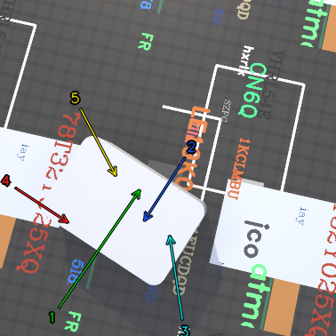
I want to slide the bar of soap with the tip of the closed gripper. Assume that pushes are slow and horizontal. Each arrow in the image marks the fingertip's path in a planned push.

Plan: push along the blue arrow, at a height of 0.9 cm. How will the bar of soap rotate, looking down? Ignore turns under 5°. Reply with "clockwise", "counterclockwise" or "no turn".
clockwise
